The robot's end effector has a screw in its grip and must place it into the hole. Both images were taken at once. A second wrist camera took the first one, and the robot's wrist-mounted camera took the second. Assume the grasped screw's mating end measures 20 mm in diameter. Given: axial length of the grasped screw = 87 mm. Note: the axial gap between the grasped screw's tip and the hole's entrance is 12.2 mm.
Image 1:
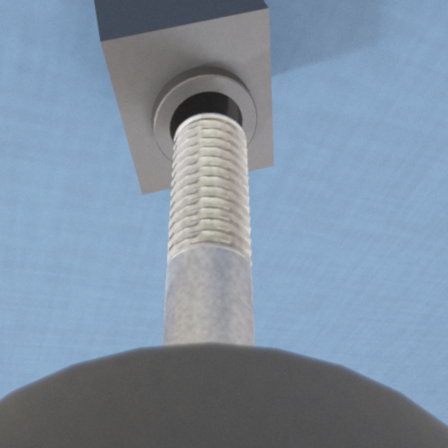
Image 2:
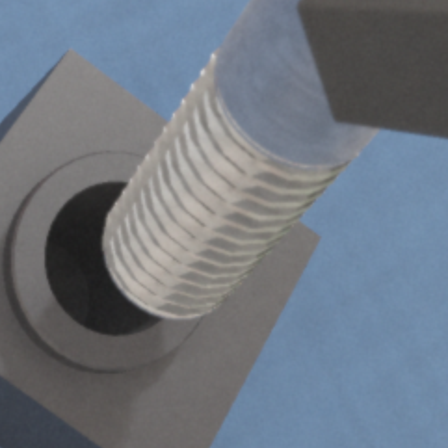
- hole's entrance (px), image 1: (206, 126)
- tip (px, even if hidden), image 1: (210, 140)
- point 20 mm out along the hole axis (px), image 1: (221, 166)
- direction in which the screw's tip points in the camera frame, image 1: [-0.01, -0.85, 0.52]
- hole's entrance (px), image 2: (118, 256)
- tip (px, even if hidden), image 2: (170, 251)
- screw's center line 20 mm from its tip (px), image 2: (223, 183)
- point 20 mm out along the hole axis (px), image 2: (166, 233)
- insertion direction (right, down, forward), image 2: [-0.40, 0.38, 0.83]
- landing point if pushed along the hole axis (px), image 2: (140, 265)
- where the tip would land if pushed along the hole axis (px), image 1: (201, 116)

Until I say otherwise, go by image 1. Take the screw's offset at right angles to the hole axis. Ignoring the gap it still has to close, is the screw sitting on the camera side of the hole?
Yes

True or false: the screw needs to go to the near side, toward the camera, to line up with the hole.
False

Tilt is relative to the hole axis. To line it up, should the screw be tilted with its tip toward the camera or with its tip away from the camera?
Tilt it 6° with its tip away from the camera.

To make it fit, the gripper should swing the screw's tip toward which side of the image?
Left

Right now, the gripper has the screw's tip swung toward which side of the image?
Right

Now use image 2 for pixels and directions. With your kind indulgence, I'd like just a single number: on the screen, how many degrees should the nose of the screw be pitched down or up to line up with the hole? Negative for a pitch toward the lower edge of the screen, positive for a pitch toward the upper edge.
+14°

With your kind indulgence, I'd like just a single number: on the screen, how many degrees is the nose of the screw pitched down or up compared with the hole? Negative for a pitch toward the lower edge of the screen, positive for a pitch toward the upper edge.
-14°
